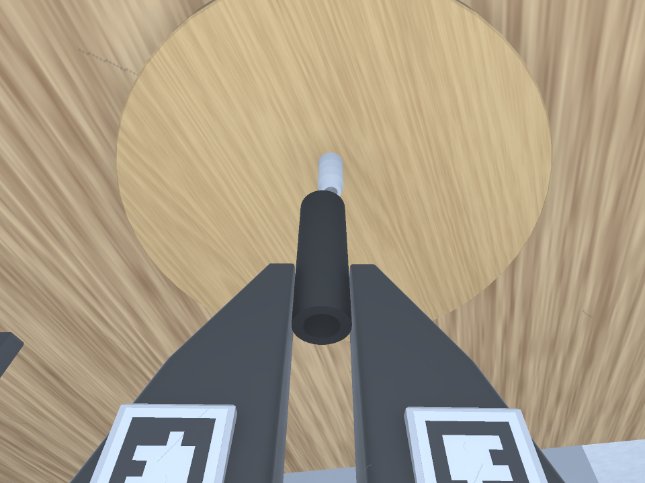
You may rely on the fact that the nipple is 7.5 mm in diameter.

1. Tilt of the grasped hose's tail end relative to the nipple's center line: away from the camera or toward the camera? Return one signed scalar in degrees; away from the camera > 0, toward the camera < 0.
0

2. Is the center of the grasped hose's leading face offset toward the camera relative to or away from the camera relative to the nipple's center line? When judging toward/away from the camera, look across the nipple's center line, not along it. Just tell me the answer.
away

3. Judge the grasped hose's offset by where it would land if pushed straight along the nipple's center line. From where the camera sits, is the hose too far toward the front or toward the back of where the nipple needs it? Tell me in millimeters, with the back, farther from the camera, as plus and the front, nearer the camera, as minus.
+5.1 mm

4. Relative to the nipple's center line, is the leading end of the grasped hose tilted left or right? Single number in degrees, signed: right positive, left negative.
0

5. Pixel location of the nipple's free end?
[330, 192]

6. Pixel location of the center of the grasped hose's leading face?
[322, 208]

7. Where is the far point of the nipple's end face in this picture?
[330, 201]

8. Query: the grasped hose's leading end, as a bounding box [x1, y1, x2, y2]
[300, 189, 344, 225]

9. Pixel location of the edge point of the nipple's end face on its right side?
[341, 192]

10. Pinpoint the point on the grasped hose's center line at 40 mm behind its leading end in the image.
[321, 315]

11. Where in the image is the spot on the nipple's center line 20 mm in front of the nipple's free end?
[331, 237]

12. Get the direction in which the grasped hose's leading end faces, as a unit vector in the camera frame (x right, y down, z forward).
[0.01, -0.64, 0.77]

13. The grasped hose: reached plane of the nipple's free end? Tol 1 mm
yes

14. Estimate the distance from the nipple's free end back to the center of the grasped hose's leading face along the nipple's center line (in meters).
0.0005 m

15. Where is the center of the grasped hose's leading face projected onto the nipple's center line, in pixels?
[330, 193]

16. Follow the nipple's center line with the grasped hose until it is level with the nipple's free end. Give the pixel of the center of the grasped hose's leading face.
[322, 207]
